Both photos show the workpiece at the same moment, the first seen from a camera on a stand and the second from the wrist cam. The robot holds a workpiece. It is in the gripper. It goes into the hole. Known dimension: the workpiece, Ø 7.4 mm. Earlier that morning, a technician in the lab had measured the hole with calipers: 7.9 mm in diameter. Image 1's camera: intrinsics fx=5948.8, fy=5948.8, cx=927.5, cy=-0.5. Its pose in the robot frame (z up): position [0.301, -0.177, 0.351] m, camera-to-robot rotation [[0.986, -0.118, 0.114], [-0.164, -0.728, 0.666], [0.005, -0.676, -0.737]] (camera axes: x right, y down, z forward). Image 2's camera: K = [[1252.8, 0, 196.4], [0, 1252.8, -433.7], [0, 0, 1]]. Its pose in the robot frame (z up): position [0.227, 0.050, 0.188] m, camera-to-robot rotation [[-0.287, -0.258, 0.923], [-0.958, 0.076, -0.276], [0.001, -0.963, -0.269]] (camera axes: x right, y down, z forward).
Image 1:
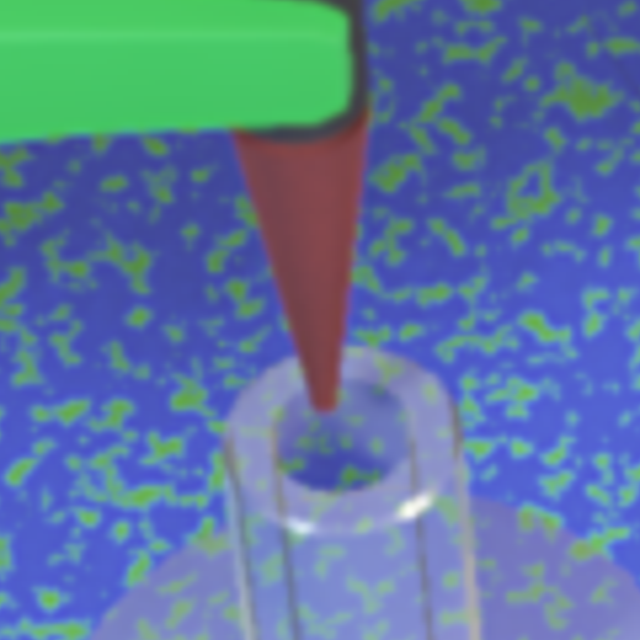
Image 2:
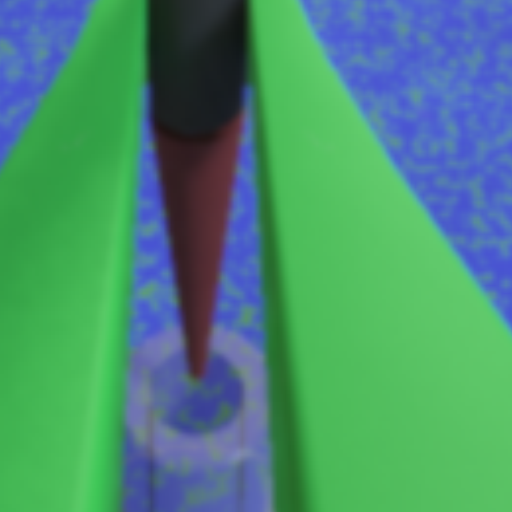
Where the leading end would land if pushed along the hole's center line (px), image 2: (196, 398)
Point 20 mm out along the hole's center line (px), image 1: (315, 195)
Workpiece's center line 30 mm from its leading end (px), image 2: (196, 45)
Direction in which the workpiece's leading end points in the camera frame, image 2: [0.00, 0.97, 0.25]
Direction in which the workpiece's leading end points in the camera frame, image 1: [-0.02, 0.67, 0.74]
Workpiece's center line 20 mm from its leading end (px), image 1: (303, 160)
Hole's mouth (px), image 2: (196, 390)
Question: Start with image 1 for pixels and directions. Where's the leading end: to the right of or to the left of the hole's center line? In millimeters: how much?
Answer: Left, 0.7 mm
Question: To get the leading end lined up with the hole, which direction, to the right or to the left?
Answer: Right
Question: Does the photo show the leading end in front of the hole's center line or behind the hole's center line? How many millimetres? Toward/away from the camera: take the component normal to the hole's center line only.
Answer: Behind, 0.2 mm
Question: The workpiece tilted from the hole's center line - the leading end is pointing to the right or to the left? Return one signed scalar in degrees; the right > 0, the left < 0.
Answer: -1
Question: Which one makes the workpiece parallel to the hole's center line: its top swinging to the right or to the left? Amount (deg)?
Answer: Left, 1°
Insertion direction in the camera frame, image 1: [0.00, 0.68, 0.74]
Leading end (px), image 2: (196, 371)
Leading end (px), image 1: (324, 403)
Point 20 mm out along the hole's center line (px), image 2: (196, 185)
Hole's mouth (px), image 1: (341, 435)
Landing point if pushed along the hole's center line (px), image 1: (327, 434)
